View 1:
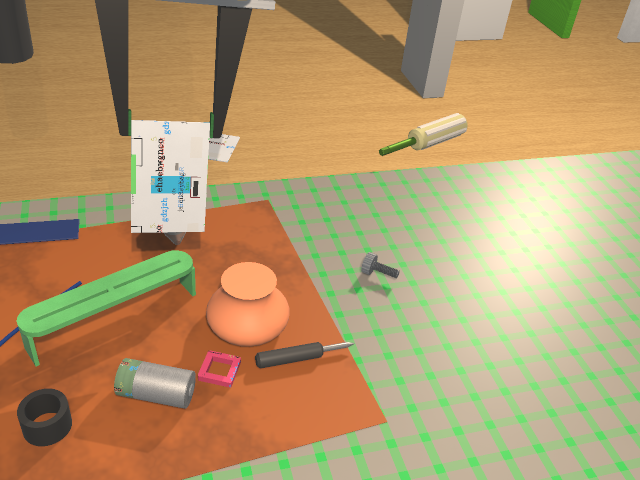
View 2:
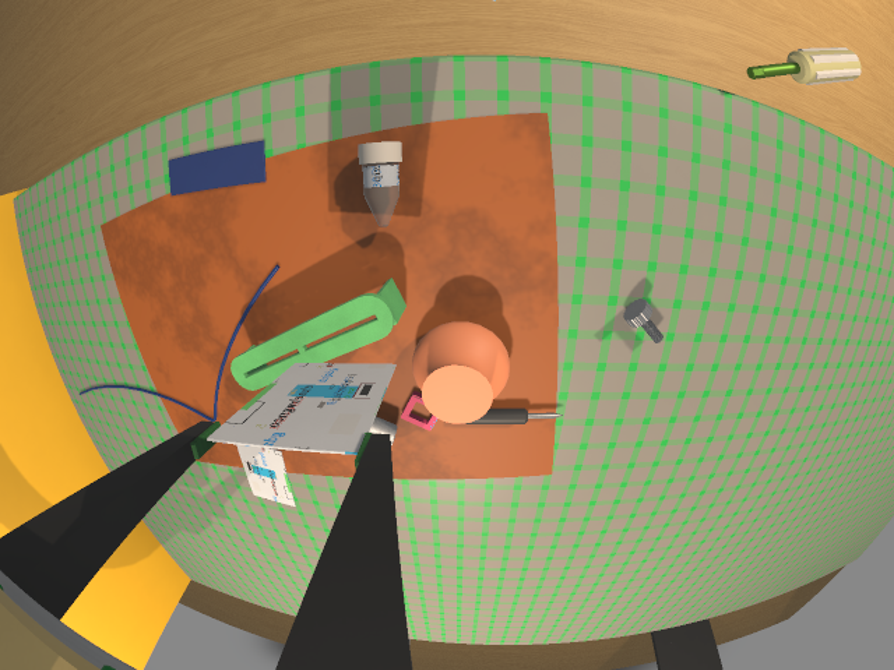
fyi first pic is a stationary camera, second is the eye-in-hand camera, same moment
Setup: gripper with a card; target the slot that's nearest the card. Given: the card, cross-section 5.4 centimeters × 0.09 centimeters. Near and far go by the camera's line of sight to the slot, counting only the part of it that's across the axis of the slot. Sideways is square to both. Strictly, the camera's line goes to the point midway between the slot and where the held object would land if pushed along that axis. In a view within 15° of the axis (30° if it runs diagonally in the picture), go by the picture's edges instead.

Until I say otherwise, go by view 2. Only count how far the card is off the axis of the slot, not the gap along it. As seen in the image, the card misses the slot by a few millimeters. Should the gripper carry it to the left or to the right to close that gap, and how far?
To the left, 13.1 mm

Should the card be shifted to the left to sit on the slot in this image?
Yes

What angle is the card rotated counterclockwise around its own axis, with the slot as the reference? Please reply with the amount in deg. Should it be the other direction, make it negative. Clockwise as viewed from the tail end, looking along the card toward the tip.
-24

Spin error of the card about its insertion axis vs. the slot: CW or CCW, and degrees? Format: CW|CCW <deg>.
CW 24

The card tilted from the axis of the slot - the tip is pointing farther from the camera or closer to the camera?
Farther

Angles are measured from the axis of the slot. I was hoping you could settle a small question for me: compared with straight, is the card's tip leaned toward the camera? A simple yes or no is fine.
No

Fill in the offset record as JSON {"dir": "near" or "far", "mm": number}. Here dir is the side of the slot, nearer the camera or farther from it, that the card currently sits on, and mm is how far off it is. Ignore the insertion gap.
{"dir": "near", "mm": 12.5}

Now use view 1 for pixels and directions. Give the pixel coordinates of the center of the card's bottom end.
[168, 232]

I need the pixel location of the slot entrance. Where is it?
[147, 273]

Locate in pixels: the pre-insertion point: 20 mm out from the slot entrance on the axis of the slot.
[145, 254]

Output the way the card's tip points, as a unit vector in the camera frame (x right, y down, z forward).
[-0.12, 0.90, 0.43]

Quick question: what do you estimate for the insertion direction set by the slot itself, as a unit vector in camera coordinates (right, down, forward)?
[-0.08, 0.78, 0.62]

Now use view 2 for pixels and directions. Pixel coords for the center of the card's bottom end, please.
[344, 364]

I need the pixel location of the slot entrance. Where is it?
[337, 333]

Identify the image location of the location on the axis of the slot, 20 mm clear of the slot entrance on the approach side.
[325, 348]

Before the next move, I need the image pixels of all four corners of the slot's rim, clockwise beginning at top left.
[302, 346], [374, 314], [377, 319], [304, 350]

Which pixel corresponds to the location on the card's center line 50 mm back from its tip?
[312, 402]

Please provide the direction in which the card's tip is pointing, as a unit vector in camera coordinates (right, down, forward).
[0.00, -0.23, 0.97]

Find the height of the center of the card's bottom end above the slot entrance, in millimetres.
38.0 mm

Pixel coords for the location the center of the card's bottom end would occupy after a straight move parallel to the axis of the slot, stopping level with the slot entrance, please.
[365, 332]

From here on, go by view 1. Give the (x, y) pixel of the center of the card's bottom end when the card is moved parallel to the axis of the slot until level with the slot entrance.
[170, 269]

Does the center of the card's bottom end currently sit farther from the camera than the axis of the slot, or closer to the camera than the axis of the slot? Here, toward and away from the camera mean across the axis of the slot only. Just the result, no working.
Farther

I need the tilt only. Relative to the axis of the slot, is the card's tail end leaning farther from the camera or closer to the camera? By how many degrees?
Farther, 12 degrees

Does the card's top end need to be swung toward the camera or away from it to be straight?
The top end needs to be swung toward the camera.
